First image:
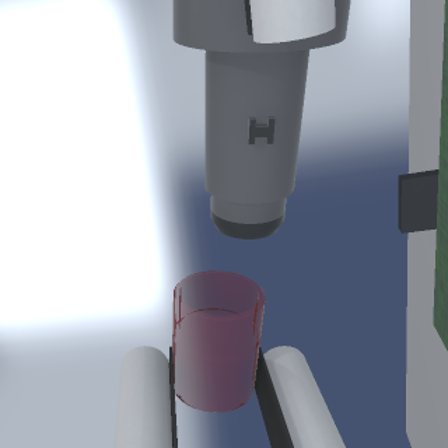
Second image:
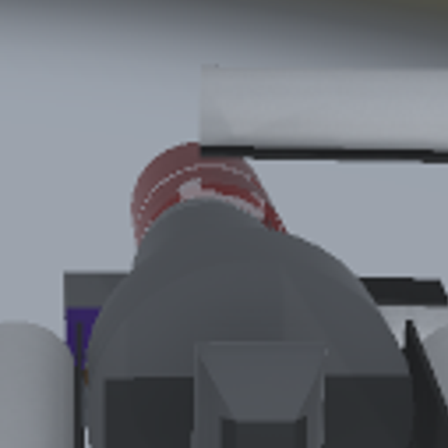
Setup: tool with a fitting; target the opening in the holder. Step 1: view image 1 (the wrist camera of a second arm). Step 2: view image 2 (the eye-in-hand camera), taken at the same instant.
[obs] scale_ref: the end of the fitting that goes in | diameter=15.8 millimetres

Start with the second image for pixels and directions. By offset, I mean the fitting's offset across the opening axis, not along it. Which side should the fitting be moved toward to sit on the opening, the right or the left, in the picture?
right

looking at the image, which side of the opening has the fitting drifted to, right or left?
left

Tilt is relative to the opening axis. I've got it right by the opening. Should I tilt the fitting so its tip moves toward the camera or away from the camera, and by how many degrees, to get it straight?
Tip away from the camera, 2.0°

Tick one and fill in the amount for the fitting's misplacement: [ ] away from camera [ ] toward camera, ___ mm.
Toward camera, 6.2 mm

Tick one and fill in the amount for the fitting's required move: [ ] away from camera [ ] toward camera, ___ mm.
Away from camera, 6.2 mm

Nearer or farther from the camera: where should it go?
farther
